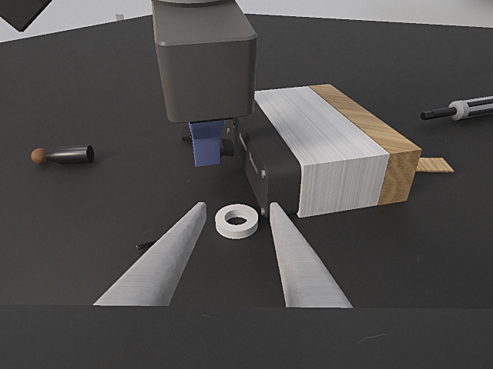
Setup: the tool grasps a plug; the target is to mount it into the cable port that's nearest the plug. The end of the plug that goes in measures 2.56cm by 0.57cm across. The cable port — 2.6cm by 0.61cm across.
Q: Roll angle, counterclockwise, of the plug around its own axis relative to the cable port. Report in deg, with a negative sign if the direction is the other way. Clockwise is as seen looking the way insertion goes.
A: +5

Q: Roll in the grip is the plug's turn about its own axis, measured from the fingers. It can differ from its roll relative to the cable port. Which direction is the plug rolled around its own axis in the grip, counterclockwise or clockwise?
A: Counterclockwise

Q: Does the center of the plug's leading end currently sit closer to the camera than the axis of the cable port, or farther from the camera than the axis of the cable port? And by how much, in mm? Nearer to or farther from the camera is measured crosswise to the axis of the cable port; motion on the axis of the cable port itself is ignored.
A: Unclear from this view: somewhere between 8.0 mm closer and 12.0 mm farther. A closer look or another angle would help.

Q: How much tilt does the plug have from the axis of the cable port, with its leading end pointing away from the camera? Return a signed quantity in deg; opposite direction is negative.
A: 0

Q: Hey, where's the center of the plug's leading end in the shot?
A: (232, 147)

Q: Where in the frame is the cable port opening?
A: (242, 140)

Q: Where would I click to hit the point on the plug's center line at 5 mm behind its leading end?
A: (226, 147)

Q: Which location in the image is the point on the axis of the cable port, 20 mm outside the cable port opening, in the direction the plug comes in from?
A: (218, 143)

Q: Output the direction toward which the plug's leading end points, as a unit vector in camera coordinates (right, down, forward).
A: [0.98, 0.09, 0.20]

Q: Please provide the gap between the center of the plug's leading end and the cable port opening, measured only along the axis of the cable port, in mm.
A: 9.8 mm

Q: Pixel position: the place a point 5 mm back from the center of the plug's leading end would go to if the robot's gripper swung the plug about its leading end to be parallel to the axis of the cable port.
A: (226, 148)

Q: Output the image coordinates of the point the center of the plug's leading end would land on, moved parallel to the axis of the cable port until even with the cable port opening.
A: (243, 146)
